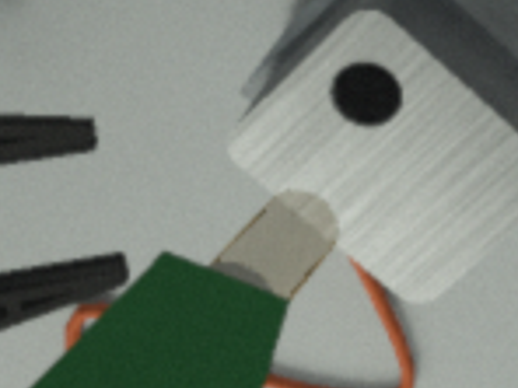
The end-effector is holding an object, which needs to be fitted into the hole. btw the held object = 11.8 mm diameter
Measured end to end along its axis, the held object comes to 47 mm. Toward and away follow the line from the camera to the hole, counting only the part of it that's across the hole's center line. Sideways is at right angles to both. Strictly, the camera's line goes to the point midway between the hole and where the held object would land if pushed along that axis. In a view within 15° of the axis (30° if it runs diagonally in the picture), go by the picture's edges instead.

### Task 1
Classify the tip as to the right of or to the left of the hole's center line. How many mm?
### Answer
left, 0.2 mm
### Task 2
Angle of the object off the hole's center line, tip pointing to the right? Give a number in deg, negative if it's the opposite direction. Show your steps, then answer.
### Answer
Tip at (303, 222)
10 mm back along its center line: (275, 253)
If it were straight, that would be at (285, 258)
The difference has a component of 11.2 px to the left
At about 7.05 px/mm, that's 11.2 / 7.05 = 1.6 mm
Its back end leans asin(1.6 / 10) = 9° that way, so its tip points to the right
Final answer: 9
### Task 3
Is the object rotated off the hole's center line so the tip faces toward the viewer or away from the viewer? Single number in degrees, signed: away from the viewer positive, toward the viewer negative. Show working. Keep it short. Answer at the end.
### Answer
Tip at (303, 222)
10 mm back along its center line: (275, 253)
If it were straight, that would be at (285, 258)
The difference has a component of 0.3 px toward the viewer
At about 5.86 px/mm, that's 0.3 / 5.86 = 0.1 mm
Its back end leans asin(0.1 / 10) = 1° that way, so its tip points away from the viewer
Final answer: 1
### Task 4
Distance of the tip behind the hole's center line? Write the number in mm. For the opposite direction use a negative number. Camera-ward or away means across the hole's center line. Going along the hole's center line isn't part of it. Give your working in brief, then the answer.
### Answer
Tip at (303, 222), hole at (366, 94)
Gap along the axis ≈ 40.1 mm
Pushed straight in, it lands at (359, 107)
Its miss has a component of 14.9 px away from the viewer
Scale that way ≈ 4.86 px/mm
Offset = 14.9 / 4.86 = 3.1 mm
Final answer: 3.1
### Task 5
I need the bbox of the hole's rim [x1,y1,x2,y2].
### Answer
[332, 64, 400, 124]
